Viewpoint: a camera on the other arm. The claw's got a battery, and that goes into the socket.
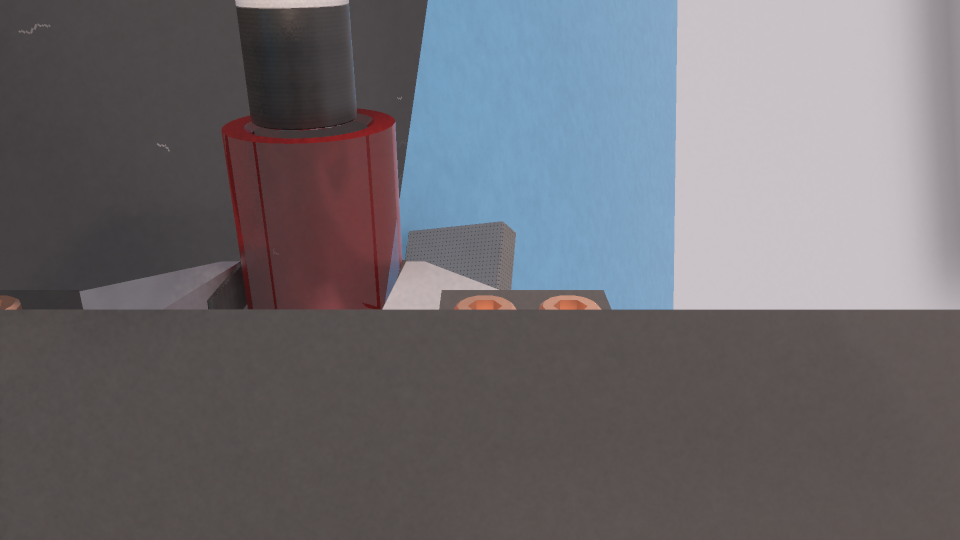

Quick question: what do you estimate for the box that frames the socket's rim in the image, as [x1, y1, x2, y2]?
[251, 112, 367, 136]
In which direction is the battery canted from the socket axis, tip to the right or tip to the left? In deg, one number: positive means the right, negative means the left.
0
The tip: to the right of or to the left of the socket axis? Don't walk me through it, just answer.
left
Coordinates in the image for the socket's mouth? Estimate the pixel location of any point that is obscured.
(310, 123)
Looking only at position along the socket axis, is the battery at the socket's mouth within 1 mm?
yes
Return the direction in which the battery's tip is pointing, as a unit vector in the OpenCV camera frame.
[0.01, 0.92, 0.40]
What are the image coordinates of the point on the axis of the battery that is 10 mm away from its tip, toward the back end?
(297, 45)
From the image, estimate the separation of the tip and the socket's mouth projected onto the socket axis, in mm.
0 mm
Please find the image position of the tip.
(305, 120)
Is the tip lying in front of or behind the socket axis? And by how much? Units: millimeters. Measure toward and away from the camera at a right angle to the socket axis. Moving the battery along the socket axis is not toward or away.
behind, 2 mm
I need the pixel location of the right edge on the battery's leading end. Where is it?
(357, 117)
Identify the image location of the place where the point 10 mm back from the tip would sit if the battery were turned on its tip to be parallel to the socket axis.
(297, 45)
